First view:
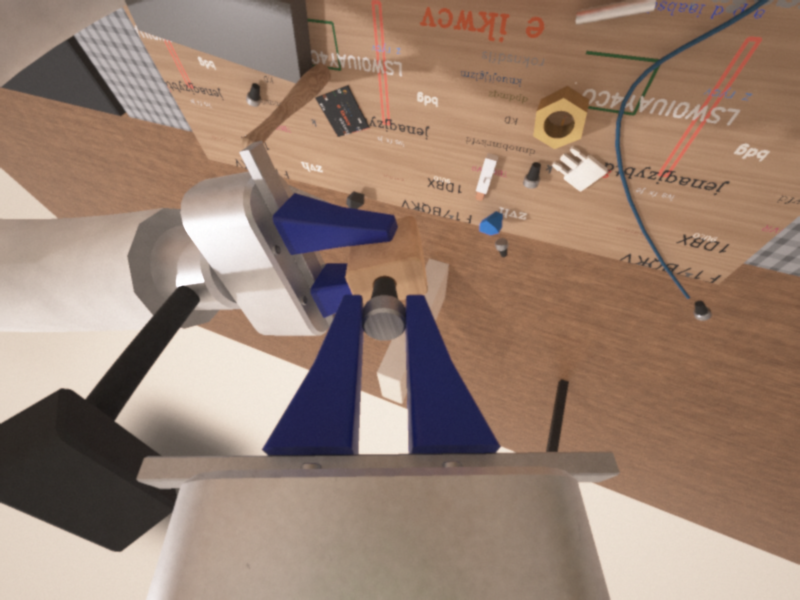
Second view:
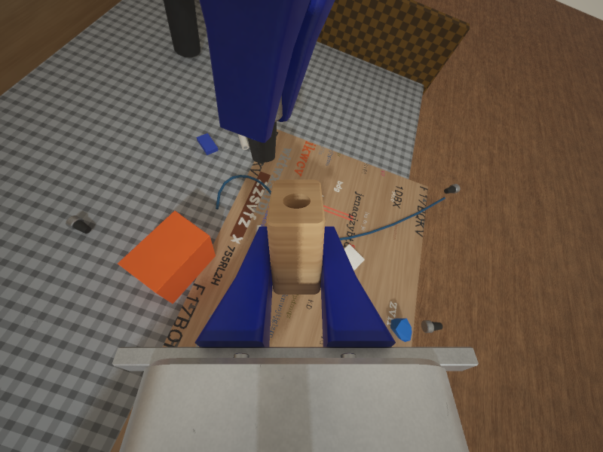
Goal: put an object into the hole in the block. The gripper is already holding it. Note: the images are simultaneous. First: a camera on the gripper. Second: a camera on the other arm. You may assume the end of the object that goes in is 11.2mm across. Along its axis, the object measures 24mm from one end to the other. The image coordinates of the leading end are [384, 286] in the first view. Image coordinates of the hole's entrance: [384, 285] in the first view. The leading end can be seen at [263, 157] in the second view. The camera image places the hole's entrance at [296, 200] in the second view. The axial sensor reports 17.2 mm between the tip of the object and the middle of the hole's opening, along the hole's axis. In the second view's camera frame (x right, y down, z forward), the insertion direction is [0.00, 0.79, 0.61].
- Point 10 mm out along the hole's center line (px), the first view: [384, 299]
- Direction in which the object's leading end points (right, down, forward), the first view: [-0.02, -0.63, 0.78]
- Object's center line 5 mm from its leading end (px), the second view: [262, 145]
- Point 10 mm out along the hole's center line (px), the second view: [296, 179]
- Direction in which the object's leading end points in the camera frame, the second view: [0.00, 0.79, 0.61]
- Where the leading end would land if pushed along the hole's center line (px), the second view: [267, 196]
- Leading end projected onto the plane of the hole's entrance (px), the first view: [385, 261]
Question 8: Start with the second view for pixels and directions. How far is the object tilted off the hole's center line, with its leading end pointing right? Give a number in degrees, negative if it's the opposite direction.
0.0
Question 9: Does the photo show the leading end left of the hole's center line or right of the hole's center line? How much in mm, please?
Left, 12.1 mm
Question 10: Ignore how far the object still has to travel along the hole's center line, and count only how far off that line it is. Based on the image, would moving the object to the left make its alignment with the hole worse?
Yes
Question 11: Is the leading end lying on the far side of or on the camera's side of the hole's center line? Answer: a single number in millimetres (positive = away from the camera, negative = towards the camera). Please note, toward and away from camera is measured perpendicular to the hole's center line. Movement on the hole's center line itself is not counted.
4.6
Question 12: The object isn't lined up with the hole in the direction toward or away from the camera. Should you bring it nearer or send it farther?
Nearer
